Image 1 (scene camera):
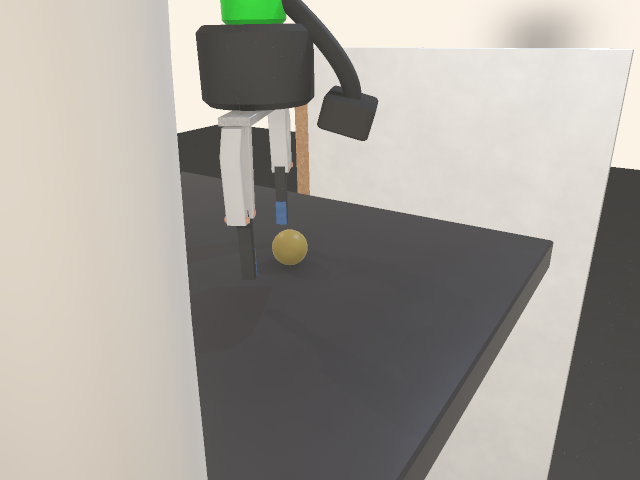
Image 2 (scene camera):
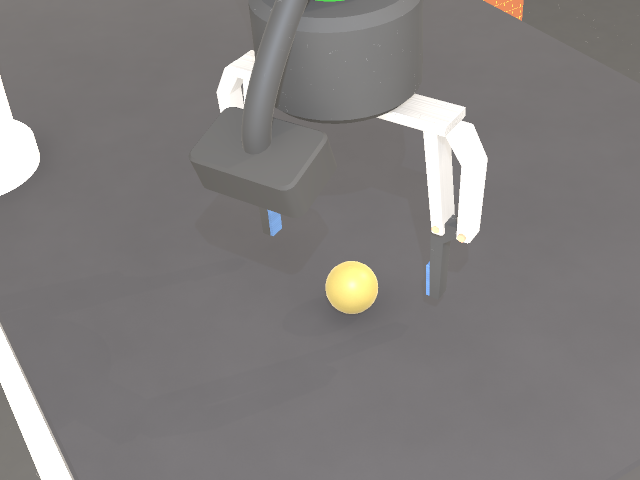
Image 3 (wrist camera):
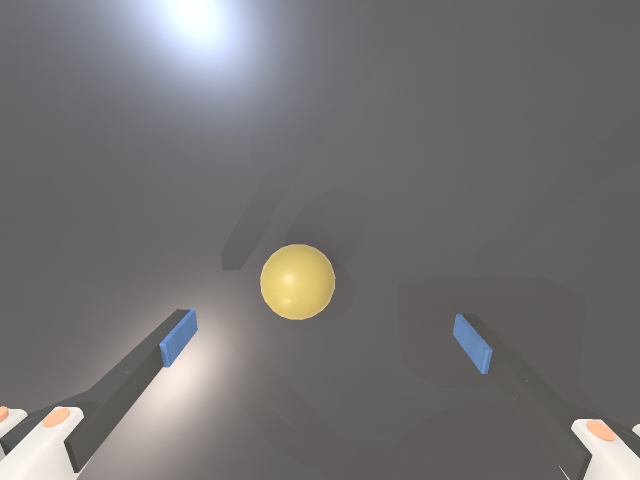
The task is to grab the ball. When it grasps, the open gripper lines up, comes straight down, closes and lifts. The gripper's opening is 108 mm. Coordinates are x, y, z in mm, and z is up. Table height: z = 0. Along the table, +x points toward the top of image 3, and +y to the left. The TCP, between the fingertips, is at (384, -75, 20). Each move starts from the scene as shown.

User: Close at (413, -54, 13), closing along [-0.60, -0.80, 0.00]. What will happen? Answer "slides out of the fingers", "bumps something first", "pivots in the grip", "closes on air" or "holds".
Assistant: holds

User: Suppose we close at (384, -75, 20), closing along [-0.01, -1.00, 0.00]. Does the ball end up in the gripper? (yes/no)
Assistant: no

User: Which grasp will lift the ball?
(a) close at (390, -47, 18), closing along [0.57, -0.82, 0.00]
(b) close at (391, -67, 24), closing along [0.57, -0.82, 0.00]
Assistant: (a)

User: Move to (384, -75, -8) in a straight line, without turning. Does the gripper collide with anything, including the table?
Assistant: Yes
